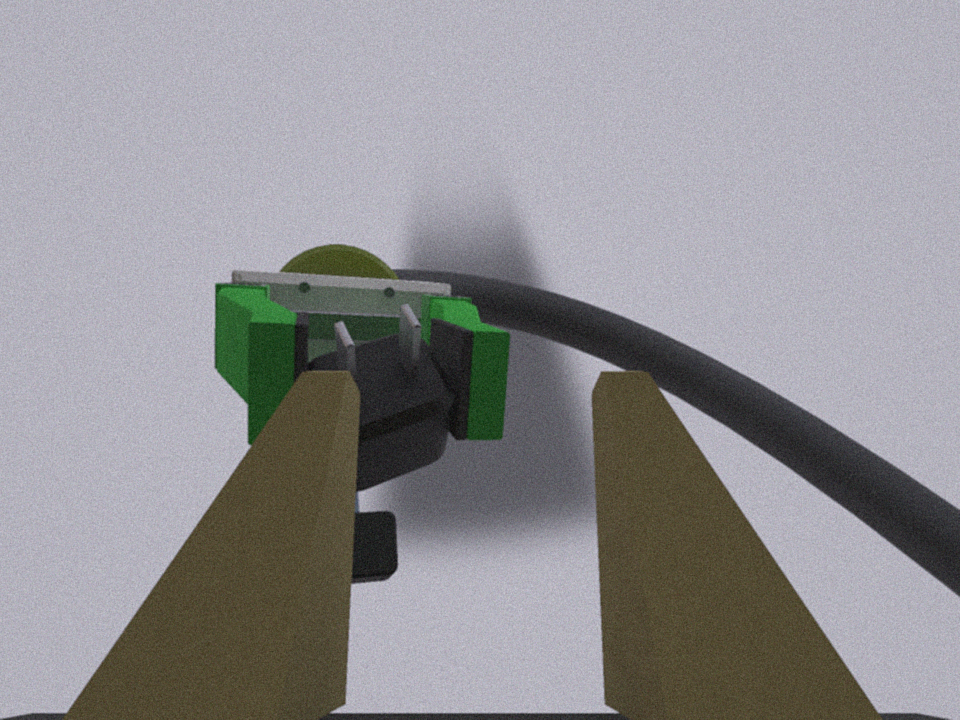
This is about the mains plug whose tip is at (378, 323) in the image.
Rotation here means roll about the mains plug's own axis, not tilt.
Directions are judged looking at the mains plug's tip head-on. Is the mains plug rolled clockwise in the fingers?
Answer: no
